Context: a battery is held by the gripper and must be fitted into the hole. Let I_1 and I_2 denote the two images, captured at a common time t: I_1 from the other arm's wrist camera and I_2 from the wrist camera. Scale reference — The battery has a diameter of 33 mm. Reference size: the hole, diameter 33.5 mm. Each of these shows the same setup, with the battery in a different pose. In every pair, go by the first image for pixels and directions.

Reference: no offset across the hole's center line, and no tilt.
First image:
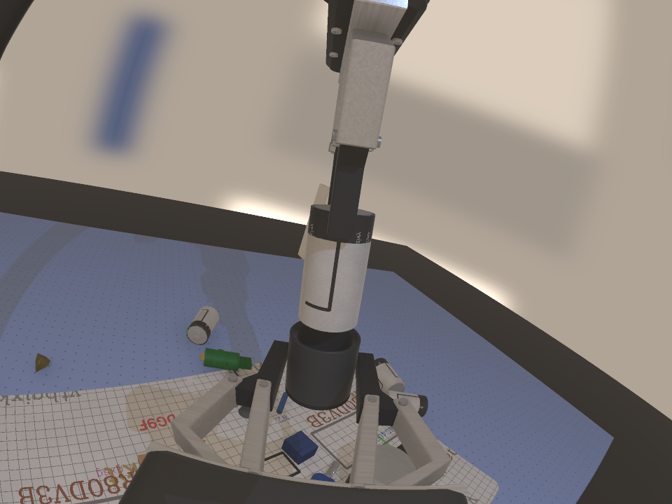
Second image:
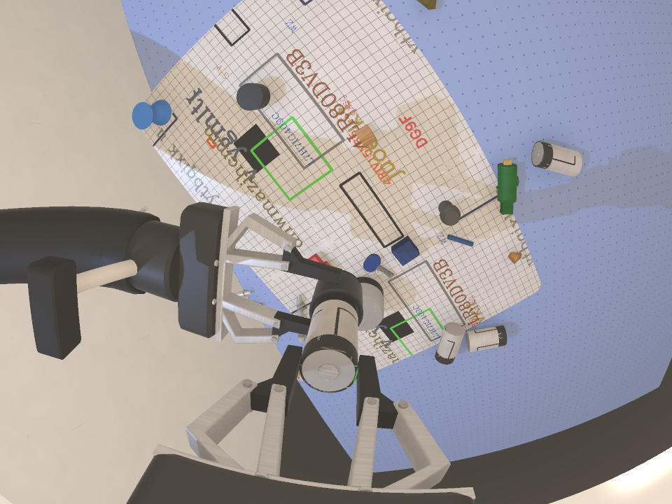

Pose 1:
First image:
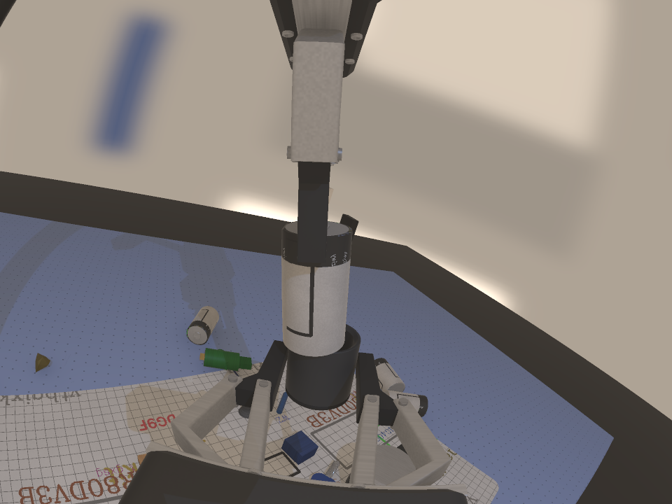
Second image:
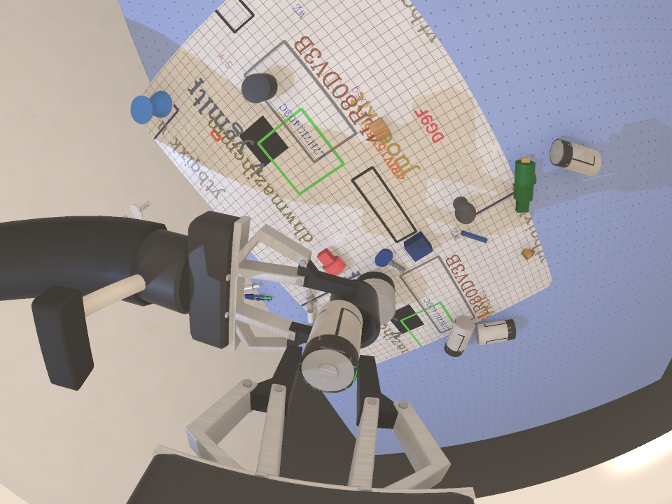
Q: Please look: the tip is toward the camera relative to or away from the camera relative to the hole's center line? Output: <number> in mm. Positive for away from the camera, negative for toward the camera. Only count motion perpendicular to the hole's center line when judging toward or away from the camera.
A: -11

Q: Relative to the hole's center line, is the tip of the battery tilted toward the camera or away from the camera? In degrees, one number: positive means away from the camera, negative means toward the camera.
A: 4

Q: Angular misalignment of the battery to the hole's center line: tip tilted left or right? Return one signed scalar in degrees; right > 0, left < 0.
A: 5
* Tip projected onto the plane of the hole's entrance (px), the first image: (313,341)
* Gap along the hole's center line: 2 mm
